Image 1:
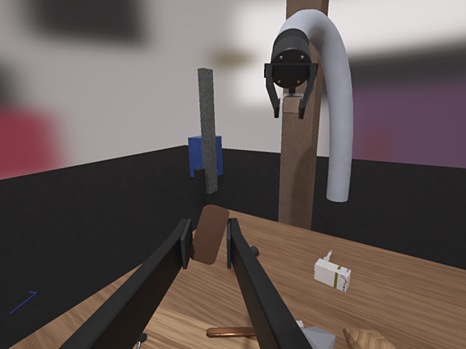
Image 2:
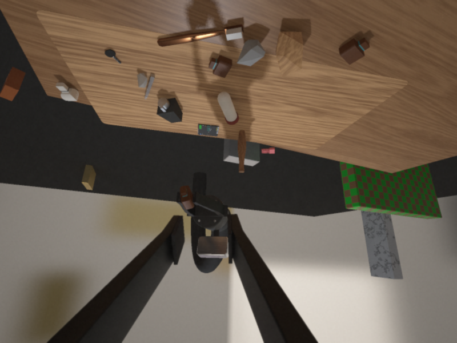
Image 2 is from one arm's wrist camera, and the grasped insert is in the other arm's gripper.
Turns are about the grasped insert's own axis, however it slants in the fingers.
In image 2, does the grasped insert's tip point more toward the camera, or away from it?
Toward

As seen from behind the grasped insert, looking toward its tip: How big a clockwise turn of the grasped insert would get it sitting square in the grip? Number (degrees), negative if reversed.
-19

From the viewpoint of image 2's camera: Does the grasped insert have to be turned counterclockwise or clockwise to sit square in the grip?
Clockwise

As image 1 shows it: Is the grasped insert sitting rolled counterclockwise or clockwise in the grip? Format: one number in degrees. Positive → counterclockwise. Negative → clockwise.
-19

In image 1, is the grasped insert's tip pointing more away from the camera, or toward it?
Away

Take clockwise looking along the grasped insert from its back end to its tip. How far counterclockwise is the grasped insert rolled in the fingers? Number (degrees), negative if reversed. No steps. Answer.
-19
